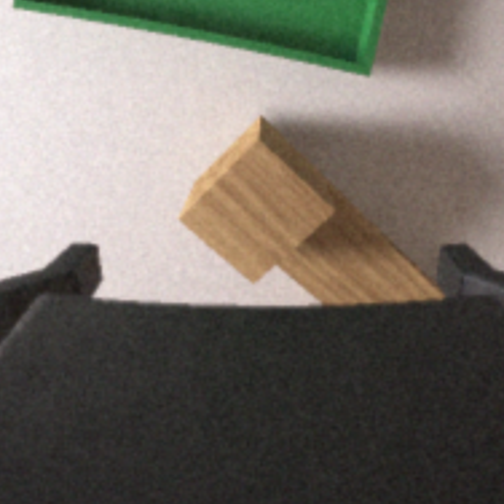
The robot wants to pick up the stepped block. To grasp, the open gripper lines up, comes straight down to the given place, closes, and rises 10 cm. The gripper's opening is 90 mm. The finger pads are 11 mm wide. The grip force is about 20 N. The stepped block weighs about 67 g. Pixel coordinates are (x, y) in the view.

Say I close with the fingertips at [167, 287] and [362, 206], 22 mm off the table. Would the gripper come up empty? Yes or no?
Yes
